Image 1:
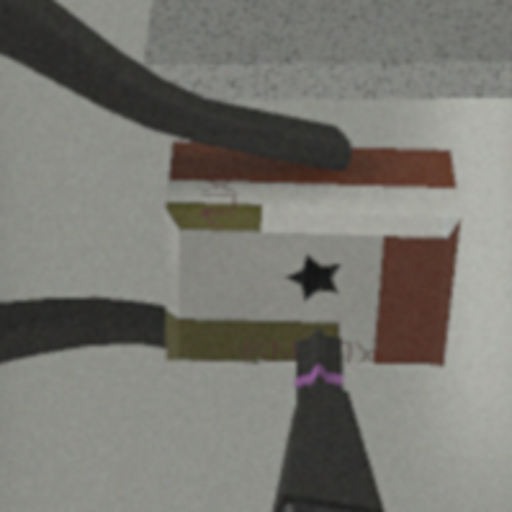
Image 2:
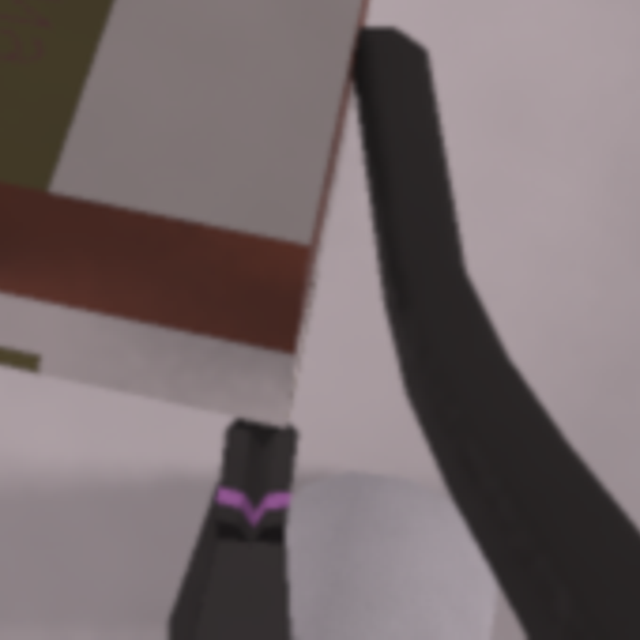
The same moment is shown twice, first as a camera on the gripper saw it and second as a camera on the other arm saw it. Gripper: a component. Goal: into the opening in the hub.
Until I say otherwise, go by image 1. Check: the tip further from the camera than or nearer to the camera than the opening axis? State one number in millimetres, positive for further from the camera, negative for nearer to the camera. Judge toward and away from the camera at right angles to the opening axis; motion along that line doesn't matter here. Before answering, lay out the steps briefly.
Image 1: tip at (319, 344), opening at (315, 278)
Image 2: tip at (262, 418), opening at (205, 201)
Let g be the gap along the axis, d the offset away from image 1's camera, and s the offset to the right in image 1
s ≈ 0.2 mm
In image 1 it looks 7.0 mm out along the axis: 0.6 g + 0.8 d = 7.0
In image 2 it looks 13.5 mm out along the axis: 0.7 g - 0.13 d - 0.7 s = 13.5
Solving: g = 18.5 mm, d = -5.1 mm
Answer: -5.1
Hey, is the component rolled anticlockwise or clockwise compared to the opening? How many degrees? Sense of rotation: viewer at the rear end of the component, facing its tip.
Clockwise, 11°
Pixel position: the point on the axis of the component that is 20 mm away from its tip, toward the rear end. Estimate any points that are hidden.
(321, 479)
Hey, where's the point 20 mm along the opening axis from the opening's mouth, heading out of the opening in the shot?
(318, 392)
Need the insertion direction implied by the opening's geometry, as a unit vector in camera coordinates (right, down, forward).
[-0.03, -0.58, 0.82]
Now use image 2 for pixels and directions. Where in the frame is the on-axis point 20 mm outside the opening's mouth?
(185, 416)
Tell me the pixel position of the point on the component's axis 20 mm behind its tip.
(238, 612)
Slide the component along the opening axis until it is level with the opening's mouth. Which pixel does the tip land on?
(286, 218)
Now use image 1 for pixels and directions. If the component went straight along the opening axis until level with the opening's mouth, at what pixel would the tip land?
(316, 241)
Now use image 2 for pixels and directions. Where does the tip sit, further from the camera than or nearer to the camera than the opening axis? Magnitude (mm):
Nearer, 0.6 mm
